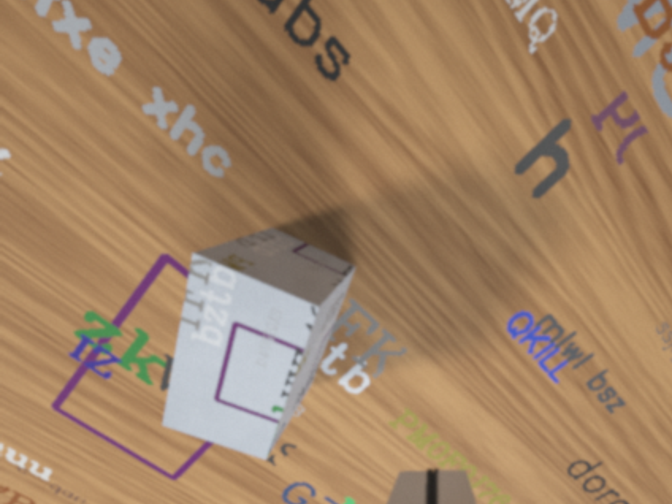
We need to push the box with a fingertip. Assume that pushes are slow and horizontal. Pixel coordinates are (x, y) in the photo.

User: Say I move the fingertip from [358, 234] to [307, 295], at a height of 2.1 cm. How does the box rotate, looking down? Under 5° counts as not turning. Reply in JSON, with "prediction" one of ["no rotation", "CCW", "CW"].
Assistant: {"prediction": "no rotation"}
